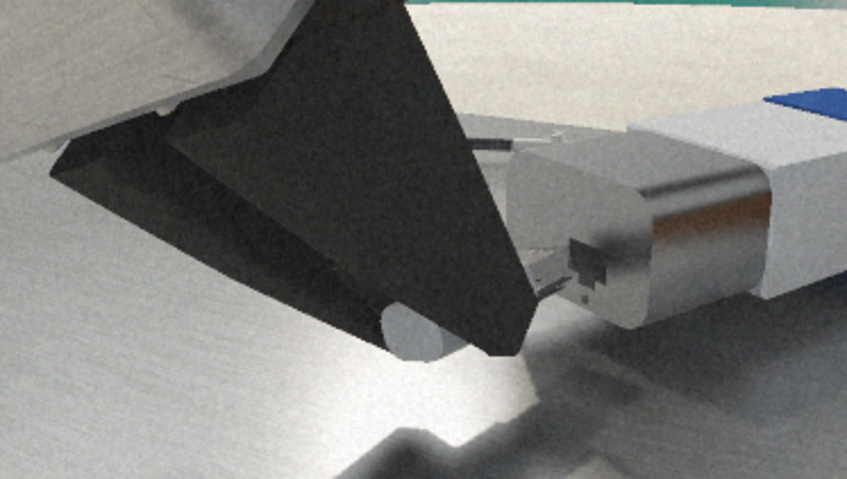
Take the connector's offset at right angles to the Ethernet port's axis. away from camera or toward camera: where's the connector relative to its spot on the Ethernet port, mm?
away from camera, 2.7 mm

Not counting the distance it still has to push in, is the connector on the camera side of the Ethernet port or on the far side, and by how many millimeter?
On the far side, 2.7 mm.

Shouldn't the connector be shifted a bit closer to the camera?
Yes

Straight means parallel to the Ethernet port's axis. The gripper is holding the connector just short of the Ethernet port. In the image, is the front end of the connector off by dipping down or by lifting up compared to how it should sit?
up

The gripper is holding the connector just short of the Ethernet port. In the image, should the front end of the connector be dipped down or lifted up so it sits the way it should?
down

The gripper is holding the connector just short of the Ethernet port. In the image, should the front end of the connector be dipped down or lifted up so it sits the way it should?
down

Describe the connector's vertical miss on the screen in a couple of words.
Too far up

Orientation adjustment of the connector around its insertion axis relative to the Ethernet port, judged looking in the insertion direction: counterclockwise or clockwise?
clockwise

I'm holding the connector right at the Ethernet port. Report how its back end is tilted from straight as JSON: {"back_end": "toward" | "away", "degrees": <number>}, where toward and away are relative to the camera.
{"back_end": "toward", "degrees": 15}

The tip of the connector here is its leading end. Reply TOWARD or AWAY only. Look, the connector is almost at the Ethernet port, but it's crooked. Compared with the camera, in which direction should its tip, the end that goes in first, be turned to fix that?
TOWARD
